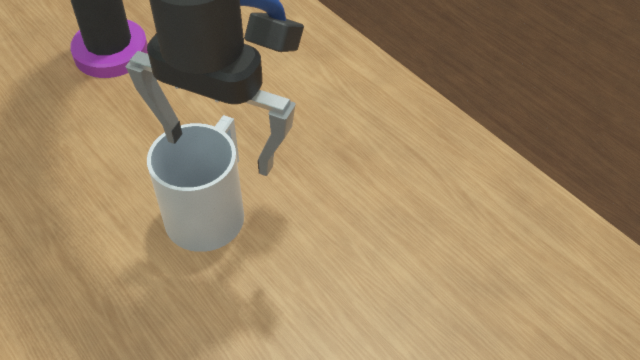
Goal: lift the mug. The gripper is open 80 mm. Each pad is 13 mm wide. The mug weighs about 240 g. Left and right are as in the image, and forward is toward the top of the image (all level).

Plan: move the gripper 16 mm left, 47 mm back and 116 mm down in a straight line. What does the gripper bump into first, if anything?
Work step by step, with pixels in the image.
Path of the gripper's tip: (219, 153) to (211, 273)
Height above the table: 139 mm to 22 mm
After 45 mm, a finger hits the mug at (172, 188).
Answer: The mug
